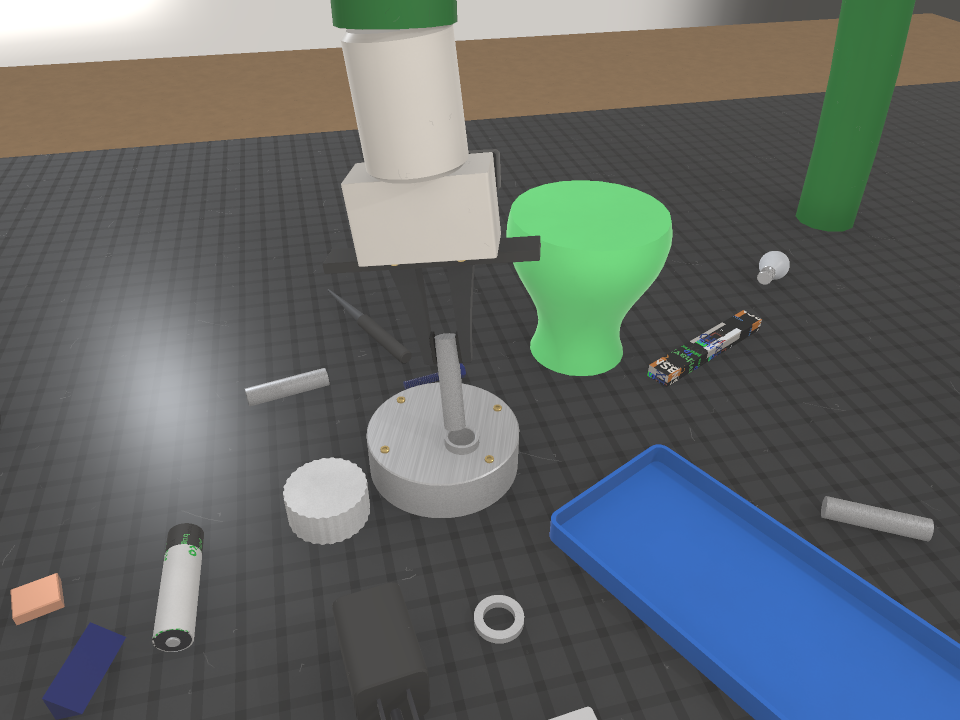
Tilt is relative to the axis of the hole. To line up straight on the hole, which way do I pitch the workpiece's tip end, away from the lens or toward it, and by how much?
Away from the lens, 19°
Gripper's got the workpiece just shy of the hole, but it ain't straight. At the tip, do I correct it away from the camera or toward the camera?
Away
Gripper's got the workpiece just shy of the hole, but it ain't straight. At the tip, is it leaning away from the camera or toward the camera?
Toward
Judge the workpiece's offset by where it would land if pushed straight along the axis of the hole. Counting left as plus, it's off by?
3.8 mm
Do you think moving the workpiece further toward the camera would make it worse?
No
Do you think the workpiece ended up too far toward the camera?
No
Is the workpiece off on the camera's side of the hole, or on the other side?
the other side
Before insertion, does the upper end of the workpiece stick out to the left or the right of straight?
left
